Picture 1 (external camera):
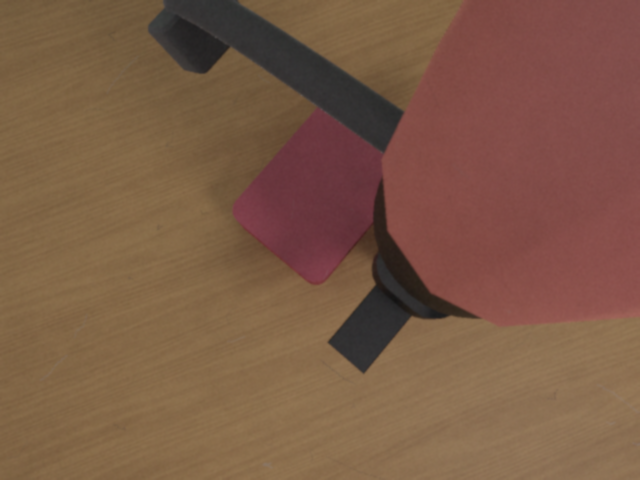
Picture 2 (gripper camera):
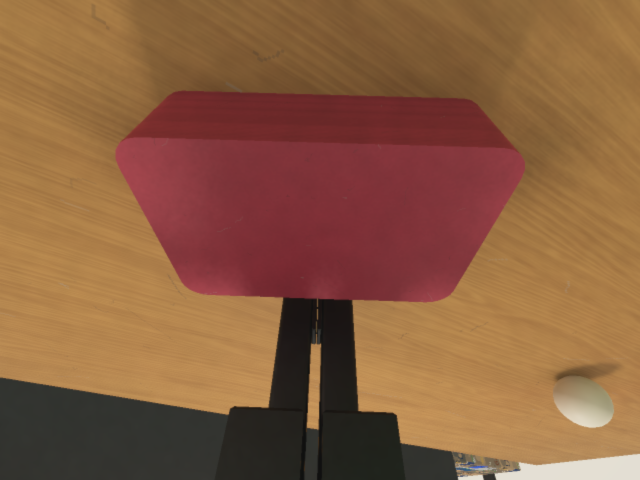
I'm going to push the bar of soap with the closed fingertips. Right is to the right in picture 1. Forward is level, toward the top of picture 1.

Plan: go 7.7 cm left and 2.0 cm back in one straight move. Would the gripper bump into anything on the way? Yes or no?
Yes
